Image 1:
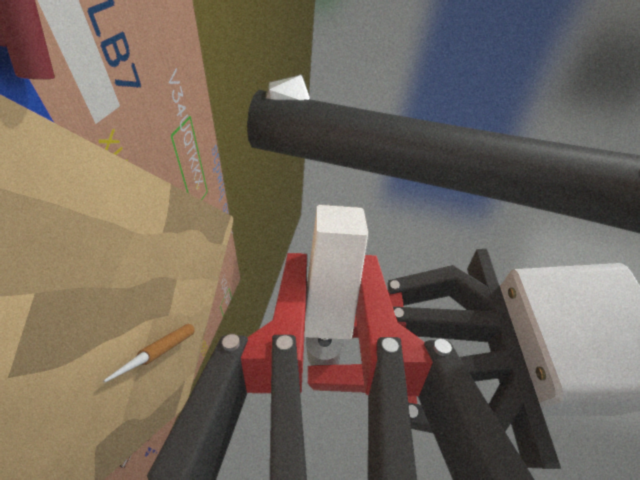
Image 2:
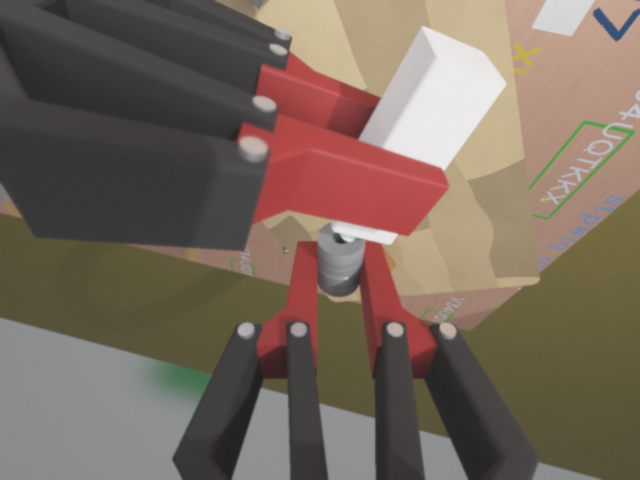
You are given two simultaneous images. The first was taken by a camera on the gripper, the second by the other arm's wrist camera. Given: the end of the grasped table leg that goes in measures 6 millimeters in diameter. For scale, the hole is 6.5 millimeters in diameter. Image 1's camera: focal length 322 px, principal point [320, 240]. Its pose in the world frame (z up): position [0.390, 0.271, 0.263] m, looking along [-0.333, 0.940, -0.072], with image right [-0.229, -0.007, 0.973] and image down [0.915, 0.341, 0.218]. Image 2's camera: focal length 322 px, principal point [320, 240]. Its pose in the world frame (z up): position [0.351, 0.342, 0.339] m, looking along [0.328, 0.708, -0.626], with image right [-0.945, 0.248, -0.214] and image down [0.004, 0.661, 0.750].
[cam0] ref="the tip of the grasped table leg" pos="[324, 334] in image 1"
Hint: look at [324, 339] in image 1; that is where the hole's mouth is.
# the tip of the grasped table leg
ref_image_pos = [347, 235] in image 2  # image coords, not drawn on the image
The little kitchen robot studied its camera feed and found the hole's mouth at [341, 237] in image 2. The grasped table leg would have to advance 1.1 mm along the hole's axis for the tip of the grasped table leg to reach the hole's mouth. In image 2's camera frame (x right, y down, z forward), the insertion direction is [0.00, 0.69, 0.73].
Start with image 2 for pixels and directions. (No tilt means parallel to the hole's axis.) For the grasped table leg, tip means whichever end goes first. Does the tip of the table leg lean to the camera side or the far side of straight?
It leans to the far side, by 3°.
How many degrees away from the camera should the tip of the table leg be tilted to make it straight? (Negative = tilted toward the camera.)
-3°
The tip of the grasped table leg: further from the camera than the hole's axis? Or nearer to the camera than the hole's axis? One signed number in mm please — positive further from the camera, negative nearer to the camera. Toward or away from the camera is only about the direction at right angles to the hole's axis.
0.2
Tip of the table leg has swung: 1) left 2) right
1
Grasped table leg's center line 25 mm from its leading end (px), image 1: [330, 296]
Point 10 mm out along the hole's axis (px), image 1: [325, 332]
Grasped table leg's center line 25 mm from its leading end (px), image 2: [379, 184]
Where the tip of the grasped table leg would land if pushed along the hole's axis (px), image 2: [347, 237]
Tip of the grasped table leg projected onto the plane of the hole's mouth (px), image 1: [324, 335]
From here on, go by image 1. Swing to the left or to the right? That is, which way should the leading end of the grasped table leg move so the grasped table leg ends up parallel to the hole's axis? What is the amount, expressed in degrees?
4 degrees right
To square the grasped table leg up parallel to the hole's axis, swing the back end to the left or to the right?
Left
